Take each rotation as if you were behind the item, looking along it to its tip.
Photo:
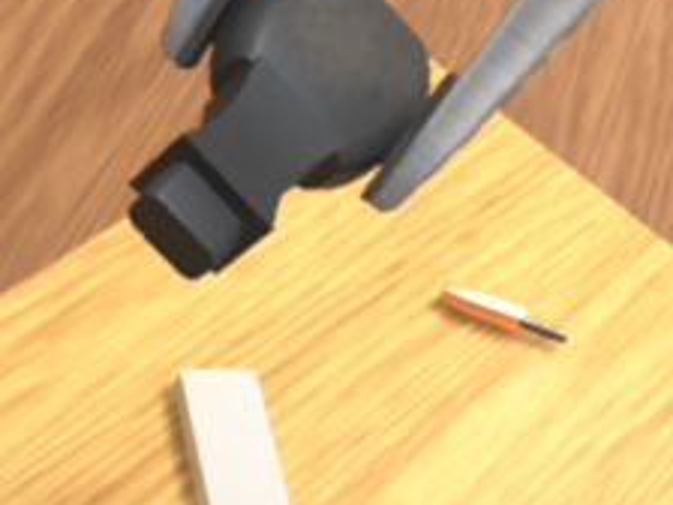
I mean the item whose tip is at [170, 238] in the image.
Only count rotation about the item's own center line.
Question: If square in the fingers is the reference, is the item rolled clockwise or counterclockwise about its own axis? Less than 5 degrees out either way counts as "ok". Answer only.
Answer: Counterclockwise
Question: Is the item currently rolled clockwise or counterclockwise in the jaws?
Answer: Counterclockwise
